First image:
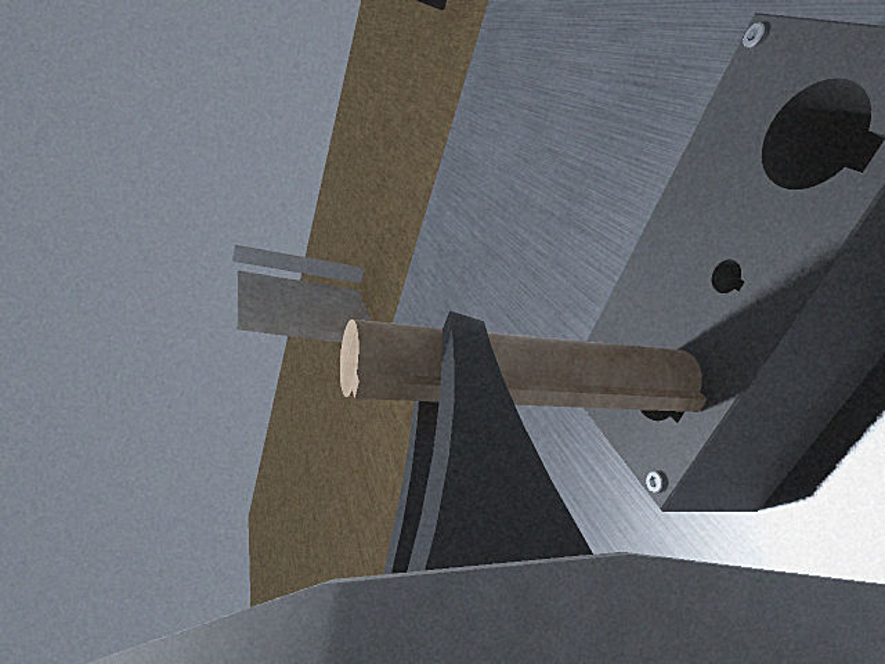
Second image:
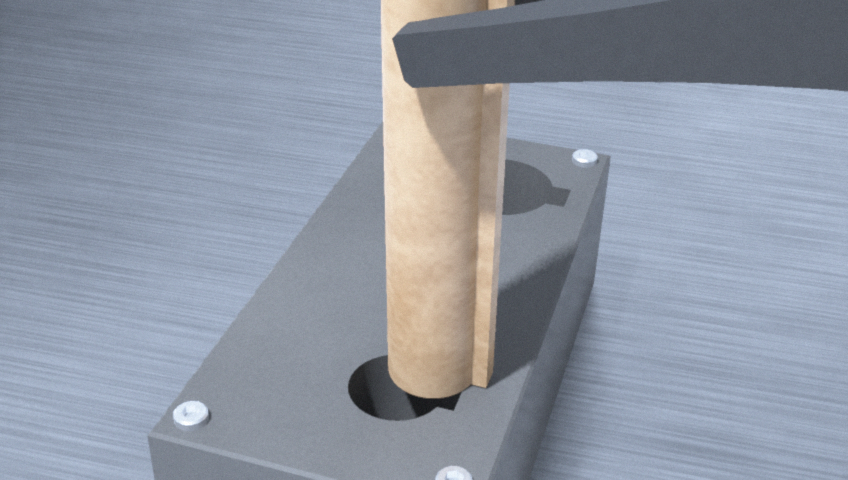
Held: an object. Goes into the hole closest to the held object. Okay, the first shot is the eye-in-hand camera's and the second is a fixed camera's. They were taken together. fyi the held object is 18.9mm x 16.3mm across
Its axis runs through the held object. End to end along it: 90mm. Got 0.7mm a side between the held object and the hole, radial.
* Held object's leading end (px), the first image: (677, 379)
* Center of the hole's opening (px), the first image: (657, 389)
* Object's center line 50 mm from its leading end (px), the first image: (516, 369)
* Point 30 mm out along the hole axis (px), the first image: (571, 379)
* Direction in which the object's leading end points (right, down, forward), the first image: [0.92, 0.08, 0.38]
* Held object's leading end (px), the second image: (432, 366)
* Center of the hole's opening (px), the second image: (397, 386)
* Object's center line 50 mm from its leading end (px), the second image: (436, 131)
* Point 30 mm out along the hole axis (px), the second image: (398, 248)
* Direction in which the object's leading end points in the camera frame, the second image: [0.00, 0.79, 0.61]
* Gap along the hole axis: 1 mm
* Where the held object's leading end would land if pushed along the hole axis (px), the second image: (432, 368)
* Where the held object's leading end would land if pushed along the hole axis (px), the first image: (679, 380)
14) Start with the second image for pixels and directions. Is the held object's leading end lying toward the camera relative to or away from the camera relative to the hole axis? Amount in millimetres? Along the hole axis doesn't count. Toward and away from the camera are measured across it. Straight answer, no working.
Away, 5 mm
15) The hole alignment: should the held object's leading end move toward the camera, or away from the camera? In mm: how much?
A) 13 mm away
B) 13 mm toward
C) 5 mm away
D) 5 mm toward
D
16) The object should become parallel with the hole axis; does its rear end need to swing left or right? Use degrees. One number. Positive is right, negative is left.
1
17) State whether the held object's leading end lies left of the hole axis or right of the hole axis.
Right
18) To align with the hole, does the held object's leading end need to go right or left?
Left
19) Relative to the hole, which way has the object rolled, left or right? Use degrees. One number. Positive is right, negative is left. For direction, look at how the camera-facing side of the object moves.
-1
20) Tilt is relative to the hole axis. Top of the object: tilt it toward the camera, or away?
Away
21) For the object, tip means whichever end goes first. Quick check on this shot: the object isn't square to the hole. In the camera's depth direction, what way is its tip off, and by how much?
Away from the camera, 3°
